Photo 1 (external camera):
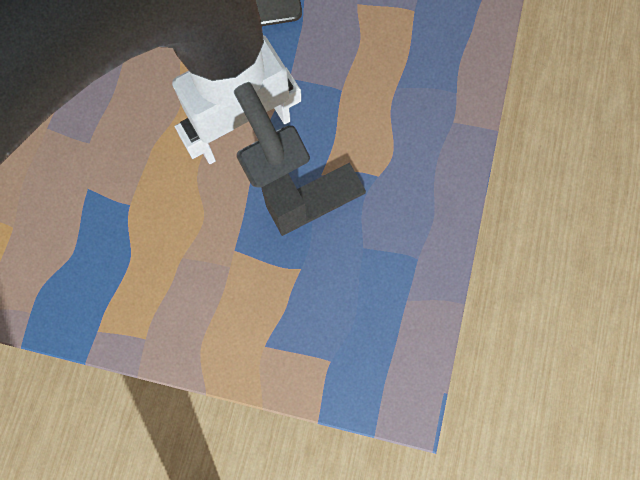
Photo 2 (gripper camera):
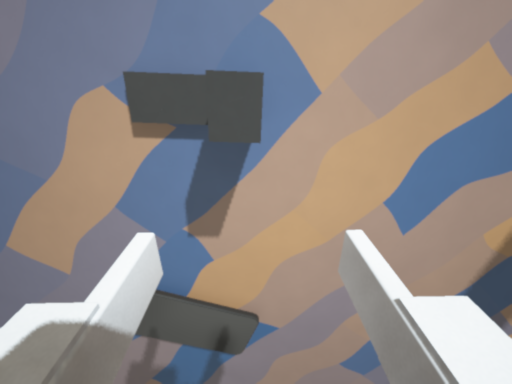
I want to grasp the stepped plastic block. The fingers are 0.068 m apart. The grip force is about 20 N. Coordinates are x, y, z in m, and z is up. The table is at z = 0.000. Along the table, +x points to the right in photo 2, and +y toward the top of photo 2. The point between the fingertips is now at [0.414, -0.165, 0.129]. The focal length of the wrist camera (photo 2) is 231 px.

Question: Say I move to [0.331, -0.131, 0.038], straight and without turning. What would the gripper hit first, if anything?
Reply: The stepped plastic block
